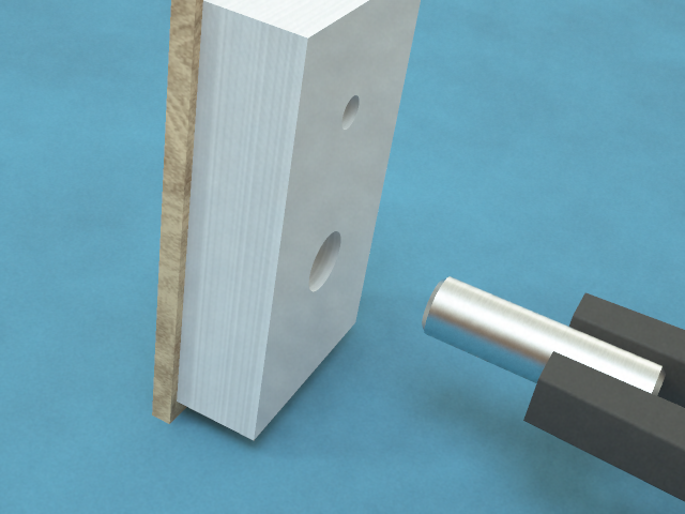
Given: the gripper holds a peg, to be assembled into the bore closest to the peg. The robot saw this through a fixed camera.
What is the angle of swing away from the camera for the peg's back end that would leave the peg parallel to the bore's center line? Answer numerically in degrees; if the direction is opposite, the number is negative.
0.0
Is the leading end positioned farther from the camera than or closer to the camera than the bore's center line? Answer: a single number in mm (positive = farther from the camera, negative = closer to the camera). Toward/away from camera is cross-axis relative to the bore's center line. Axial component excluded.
8.3
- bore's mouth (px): (325,261)
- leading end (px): (433,303)
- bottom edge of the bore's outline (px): (312,291)
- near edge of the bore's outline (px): (315,257)
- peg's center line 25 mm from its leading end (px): (546,352)
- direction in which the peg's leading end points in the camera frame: [-0.88, -0.38, 0.30]
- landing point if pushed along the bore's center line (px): (338,262)
